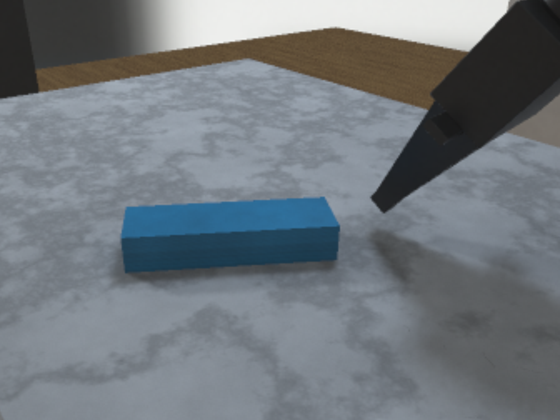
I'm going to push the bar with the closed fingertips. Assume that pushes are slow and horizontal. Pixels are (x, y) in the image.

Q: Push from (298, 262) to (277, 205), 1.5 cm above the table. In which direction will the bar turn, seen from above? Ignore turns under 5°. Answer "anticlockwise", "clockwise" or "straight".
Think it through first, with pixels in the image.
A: In the image, it goes mostly up.
The center of mass is at (229, 233).
The push's line passes right of the center of mass.
Pushing up, right of the center of mass, turns it counterclockwise.
Answer: anticlockwise
